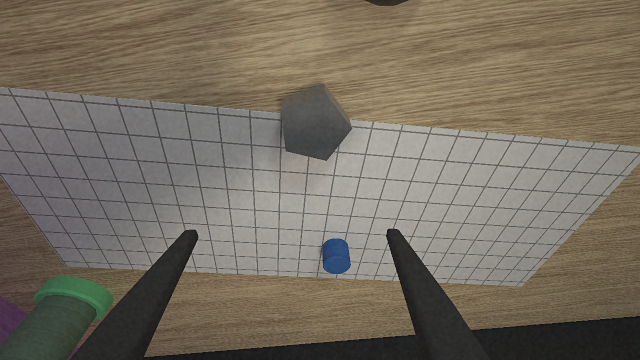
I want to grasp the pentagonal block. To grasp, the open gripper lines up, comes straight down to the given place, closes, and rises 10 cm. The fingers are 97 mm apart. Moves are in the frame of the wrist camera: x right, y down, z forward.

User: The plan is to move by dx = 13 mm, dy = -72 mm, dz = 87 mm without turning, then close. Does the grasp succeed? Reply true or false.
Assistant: true

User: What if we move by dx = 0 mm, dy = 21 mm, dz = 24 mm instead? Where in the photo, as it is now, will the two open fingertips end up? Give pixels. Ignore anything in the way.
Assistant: [216, 260] and [376, 258]

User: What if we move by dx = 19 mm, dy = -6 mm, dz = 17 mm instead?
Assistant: [245, 217] and [412, 217]
